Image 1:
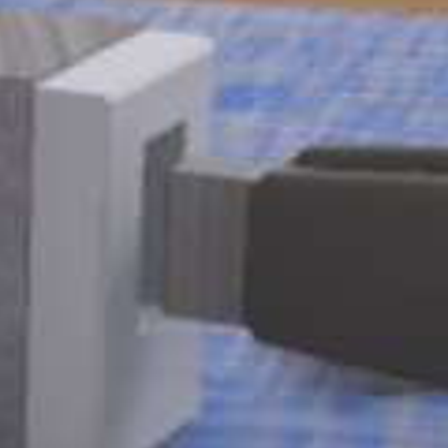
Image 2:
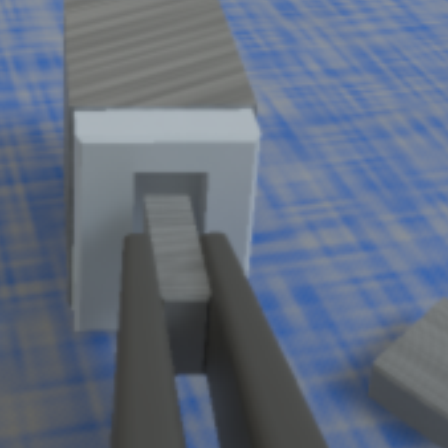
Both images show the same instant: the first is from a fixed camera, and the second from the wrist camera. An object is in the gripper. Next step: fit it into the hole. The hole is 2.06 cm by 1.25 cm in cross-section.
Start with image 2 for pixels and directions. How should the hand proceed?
It's lined up and straight, so push it straight in.
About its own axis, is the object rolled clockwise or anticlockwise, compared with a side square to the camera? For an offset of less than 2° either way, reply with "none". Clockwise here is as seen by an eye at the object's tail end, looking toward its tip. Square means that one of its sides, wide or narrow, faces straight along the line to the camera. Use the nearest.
Clockwise
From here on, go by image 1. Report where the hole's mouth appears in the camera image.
(161, 227)
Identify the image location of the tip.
(173, 234)
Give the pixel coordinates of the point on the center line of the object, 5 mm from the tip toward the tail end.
(218, 240)
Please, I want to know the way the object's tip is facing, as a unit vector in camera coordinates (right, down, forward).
[-0.92, -0.16, 0.35]
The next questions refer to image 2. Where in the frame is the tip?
(164, 230)
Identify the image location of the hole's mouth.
(169, 222)
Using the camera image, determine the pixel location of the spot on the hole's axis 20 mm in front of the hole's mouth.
(185, 308)
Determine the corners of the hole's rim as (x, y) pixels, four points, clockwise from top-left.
(134, 172), (208, 171), (202, 269), (131, 270)
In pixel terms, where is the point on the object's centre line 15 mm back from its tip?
(175, 294)
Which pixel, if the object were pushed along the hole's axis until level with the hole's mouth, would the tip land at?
(162, 223)
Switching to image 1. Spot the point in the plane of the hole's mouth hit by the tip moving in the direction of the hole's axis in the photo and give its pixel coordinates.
(158, 232)
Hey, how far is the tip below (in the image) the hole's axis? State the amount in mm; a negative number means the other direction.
+0.6
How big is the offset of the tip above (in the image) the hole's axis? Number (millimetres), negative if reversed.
-0.6
